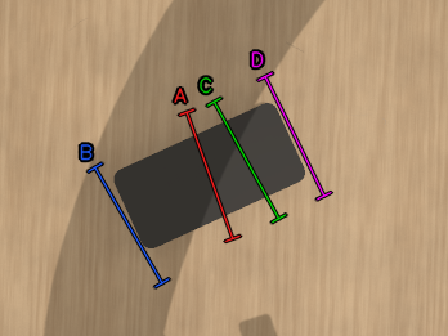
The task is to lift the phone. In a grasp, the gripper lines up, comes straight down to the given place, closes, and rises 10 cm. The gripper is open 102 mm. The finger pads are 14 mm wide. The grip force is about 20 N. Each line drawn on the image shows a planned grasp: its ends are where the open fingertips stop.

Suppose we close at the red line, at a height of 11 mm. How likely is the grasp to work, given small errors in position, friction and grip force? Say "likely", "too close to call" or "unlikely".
unlikely
